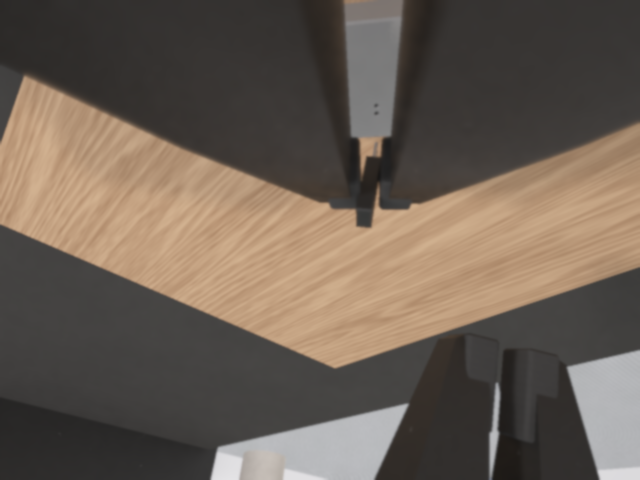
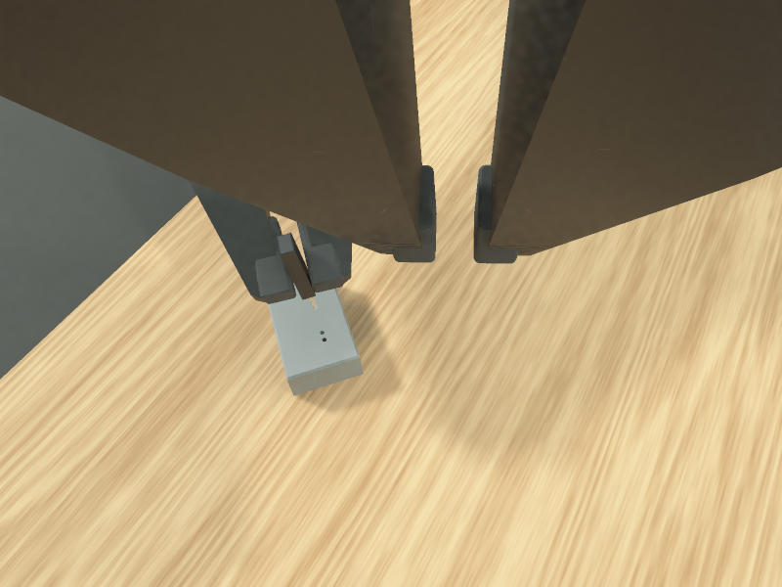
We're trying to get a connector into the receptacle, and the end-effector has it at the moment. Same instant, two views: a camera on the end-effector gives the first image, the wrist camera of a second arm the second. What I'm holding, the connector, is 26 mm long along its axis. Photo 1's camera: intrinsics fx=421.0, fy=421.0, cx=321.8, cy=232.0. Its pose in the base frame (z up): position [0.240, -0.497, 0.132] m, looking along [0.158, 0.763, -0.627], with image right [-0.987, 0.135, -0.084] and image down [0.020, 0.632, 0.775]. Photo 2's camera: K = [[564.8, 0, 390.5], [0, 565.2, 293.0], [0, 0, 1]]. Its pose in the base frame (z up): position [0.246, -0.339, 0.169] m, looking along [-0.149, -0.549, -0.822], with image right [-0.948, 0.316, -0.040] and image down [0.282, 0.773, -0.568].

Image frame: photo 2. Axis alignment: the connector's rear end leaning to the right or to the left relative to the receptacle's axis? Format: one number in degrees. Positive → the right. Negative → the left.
-6

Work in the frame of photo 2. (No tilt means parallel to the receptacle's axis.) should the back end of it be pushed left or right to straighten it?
right

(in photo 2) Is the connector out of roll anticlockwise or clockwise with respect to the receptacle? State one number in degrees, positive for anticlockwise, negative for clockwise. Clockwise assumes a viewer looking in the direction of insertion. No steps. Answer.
-4

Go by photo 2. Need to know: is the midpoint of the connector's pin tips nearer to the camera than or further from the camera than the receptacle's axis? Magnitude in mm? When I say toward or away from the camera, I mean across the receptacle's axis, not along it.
0 mm
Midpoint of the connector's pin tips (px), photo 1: (376, 147)
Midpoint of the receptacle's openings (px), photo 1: (376, 109)
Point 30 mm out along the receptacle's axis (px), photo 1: (376, 183)
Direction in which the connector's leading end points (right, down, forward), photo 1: [0.19, -0.75, 0.63]
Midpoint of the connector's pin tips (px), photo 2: (314, 304)
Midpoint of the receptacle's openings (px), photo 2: (323, 336)
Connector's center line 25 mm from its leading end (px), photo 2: (286, 245)
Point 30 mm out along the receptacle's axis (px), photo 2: (306, 274)
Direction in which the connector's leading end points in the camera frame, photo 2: [0.15, 0.56, 0.81]
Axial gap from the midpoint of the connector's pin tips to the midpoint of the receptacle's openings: 16 mm
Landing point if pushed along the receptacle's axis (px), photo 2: (323, 336)
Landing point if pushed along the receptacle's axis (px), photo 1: (376, 109)

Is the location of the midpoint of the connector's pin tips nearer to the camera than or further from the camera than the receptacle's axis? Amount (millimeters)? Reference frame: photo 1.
0 mm
